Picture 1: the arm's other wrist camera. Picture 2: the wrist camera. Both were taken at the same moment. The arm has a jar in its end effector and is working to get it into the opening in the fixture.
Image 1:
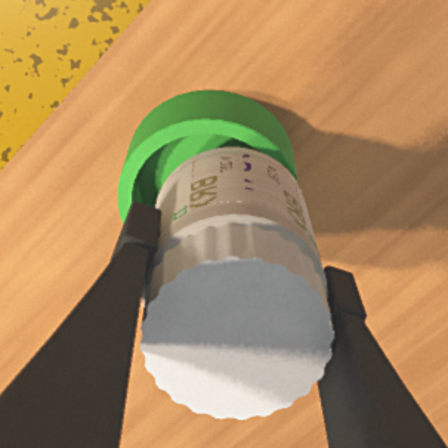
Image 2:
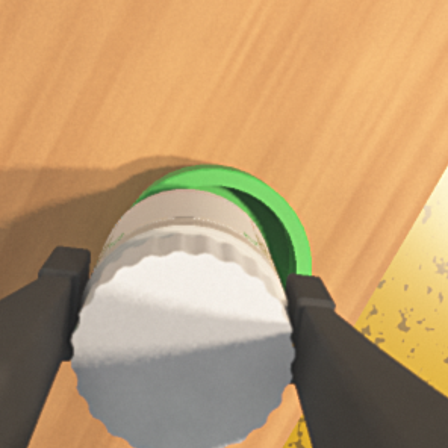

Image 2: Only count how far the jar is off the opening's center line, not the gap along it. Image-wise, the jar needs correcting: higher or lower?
Lower
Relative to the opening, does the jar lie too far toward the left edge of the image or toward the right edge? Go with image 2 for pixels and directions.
It lies too far toward the left edge.
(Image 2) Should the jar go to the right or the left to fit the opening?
It should go to the right.
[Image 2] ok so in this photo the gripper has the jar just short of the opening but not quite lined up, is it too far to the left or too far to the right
too far to the left
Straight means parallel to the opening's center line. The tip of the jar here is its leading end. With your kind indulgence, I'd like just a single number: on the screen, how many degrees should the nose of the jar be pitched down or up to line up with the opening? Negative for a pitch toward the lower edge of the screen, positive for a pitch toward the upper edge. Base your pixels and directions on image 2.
-5.3°
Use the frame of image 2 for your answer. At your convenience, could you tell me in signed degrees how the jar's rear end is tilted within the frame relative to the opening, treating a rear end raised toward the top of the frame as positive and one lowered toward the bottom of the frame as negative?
-5.3°
